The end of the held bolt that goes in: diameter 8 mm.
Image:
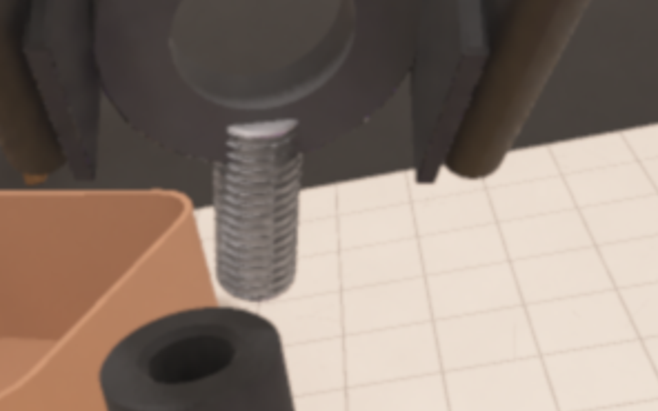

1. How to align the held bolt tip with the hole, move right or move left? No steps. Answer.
Left
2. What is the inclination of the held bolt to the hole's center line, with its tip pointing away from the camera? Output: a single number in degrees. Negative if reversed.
19
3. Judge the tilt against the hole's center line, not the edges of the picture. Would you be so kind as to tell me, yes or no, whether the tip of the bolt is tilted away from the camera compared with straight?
Yes
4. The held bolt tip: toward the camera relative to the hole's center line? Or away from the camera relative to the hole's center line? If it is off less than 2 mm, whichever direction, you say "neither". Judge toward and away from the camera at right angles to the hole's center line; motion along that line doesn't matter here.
Away
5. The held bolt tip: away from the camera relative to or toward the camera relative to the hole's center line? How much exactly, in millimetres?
Away, 2.8 mm
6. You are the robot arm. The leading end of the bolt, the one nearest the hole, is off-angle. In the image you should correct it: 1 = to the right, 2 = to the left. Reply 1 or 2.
1
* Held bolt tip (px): [255, 273]
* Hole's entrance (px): [189, 352]
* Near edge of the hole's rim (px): [193, 376]
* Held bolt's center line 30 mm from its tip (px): [258, 10]
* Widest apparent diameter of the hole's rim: 90 px
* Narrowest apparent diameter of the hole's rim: 46 px
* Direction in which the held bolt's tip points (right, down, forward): [-0.02, 0.78, 0.63]
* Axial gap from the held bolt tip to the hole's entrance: 5.1 mm
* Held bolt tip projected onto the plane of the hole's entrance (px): [265, 319]
